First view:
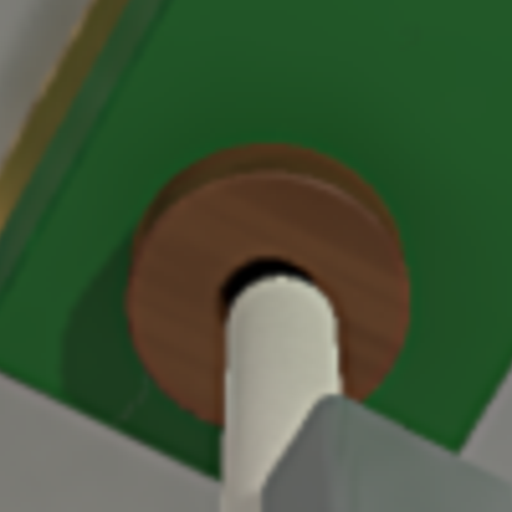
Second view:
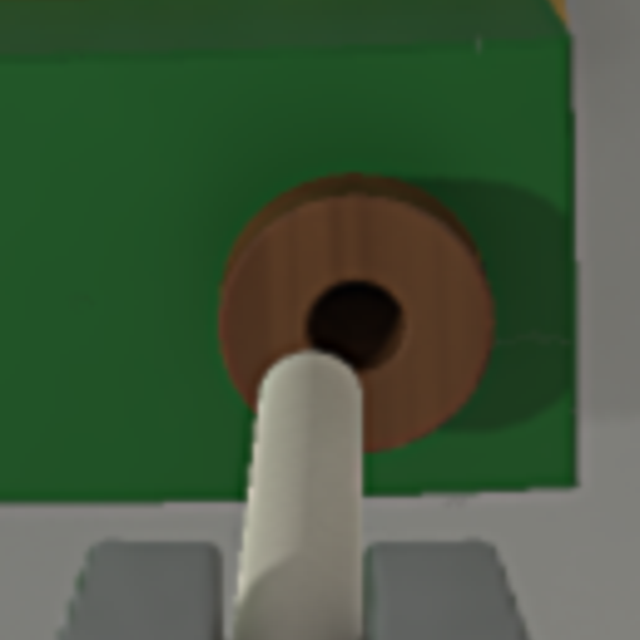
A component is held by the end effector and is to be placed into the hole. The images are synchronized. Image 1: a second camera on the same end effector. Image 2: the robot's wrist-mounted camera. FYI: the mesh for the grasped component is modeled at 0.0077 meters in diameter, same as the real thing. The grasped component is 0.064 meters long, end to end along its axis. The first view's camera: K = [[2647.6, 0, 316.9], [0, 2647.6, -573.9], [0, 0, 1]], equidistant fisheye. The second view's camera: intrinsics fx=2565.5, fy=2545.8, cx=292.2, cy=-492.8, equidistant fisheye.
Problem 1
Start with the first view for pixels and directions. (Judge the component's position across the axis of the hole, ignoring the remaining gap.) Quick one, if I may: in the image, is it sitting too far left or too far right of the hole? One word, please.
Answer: right

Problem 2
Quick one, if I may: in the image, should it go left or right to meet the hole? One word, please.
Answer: left

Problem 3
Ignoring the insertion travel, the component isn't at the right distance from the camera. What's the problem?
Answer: It's too close to the camera.

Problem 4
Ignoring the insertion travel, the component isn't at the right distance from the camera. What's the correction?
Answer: Move it farther from the camera.

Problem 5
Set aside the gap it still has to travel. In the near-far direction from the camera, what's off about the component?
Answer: It's too near the camera.

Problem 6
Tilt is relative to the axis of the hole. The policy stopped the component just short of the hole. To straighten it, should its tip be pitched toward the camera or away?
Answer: Its tip should be pitched toward the camera.
